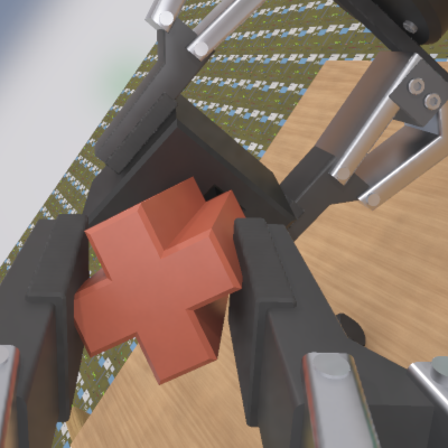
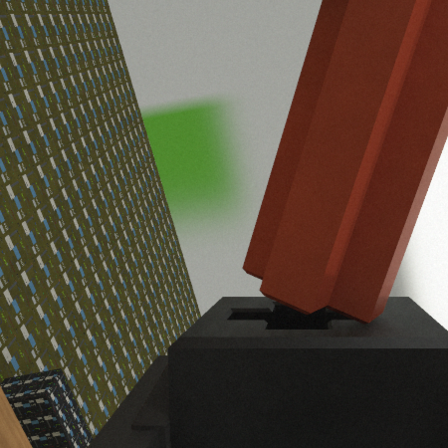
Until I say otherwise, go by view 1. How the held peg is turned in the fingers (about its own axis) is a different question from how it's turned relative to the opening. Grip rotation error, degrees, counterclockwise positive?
+28°

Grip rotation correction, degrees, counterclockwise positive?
-28°

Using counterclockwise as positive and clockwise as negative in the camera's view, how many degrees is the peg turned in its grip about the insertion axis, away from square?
+28°

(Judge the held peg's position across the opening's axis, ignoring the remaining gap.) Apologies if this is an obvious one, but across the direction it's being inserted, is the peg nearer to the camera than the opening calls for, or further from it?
nearer

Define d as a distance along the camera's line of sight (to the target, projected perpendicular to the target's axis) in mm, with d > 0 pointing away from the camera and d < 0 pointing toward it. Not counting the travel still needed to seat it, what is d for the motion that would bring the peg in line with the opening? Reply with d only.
4

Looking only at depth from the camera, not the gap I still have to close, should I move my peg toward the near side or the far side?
Toward the far side.

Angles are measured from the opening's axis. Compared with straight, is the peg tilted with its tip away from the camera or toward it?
It's tilted with its tip away from the camera.

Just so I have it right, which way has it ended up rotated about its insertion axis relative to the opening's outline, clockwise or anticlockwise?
Clockwise

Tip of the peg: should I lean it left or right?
Left.
